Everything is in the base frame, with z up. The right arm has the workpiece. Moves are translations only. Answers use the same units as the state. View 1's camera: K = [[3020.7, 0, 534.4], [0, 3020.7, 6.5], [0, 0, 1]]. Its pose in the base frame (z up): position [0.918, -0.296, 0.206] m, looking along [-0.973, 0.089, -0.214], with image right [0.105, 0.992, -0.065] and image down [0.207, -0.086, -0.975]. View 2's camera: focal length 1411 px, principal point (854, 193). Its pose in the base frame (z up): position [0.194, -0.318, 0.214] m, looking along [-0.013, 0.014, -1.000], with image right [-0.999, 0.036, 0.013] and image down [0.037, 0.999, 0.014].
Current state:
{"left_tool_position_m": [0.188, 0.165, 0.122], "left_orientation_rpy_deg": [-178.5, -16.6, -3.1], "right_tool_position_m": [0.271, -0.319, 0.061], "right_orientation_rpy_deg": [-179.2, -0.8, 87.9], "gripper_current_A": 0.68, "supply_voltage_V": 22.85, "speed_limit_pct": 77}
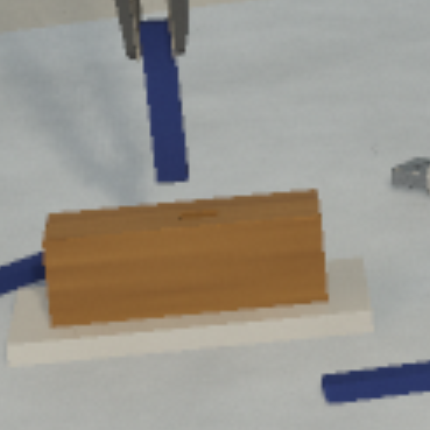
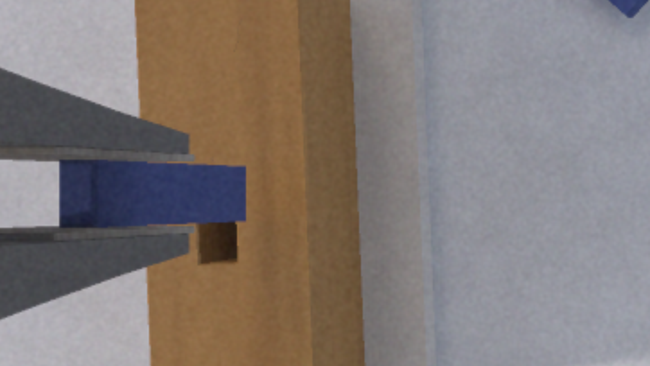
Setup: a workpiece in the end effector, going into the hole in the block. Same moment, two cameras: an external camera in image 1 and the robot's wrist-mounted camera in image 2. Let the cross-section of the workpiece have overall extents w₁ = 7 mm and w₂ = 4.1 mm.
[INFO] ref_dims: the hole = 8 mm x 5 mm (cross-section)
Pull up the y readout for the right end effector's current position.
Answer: -0.319
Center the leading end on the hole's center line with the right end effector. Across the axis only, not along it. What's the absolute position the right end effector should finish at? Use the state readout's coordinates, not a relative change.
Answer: [0.276, -0.314, 0.061]
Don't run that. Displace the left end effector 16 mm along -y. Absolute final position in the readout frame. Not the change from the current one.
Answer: [0.188, 0.149, 0.122]
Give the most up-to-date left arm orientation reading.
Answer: [-178.5, -16.6, -3.1]
